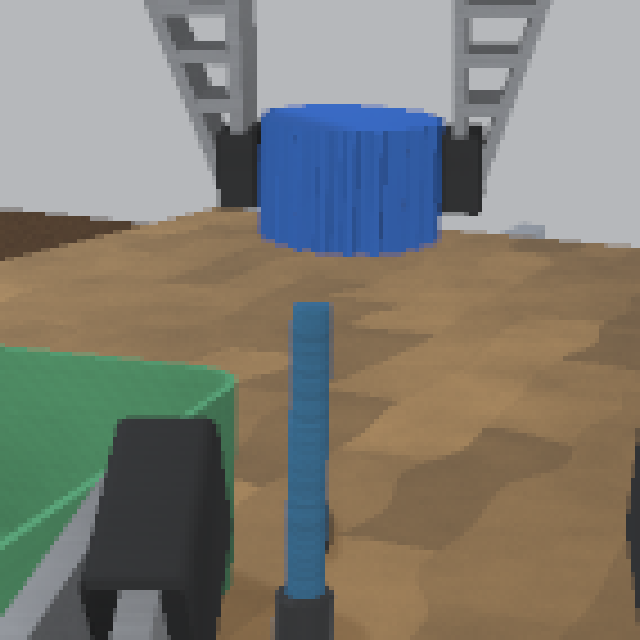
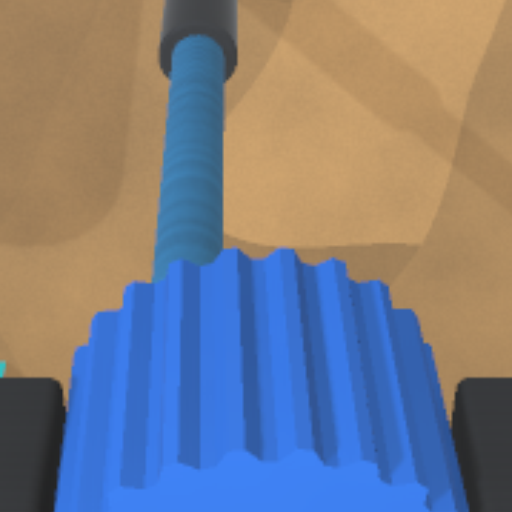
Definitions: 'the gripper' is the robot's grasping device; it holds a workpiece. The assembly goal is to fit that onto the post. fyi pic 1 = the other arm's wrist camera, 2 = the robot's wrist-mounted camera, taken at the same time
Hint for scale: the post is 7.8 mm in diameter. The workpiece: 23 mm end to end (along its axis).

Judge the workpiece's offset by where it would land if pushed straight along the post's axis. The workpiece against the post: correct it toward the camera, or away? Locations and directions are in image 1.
away
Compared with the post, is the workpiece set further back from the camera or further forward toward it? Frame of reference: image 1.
Further forward
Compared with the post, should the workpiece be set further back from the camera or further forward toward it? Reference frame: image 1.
Further back
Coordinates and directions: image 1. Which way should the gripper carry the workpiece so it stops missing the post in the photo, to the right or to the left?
It should carry it to the left.
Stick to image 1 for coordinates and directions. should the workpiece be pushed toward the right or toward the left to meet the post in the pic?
toward the left
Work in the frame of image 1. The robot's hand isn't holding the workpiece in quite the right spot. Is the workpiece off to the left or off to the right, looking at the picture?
It's off to the right.
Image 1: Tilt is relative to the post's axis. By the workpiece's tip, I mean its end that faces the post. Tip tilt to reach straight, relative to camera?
4° toward the camera.
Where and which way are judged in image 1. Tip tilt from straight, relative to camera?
4° away from the camera.
